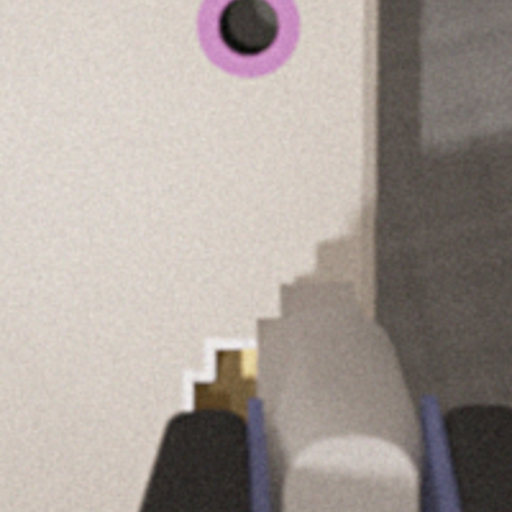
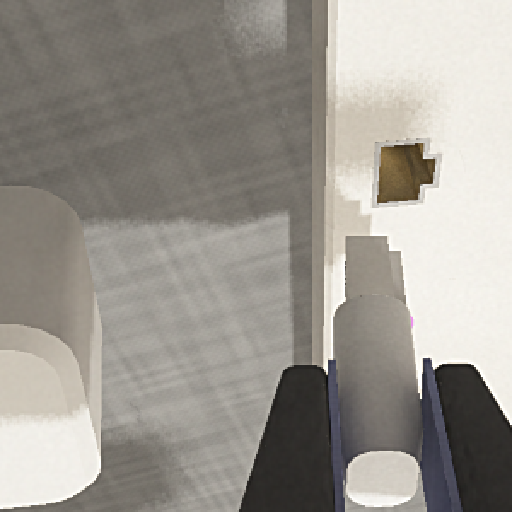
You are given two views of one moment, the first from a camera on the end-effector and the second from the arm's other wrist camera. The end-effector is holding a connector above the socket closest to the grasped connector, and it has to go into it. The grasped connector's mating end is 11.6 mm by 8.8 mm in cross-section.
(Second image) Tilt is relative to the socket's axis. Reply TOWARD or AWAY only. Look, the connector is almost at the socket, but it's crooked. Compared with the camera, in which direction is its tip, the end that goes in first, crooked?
AWAY
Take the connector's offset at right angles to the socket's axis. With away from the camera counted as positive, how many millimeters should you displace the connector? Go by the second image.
-7 mm
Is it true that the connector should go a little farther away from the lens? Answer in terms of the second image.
No
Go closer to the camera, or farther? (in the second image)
Closer.
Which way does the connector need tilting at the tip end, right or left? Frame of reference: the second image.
Left
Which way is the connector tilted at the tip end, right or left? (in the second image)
Right
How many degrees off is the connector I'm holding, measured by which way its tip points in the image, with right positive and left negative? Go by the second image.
5.6°
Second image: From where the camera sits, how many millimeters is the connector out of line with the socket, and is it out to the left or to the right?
9 mm, to the left
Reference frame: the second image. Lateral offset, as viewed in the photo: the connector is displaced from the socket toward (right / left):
Left
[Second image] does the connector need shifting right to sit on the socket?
yes
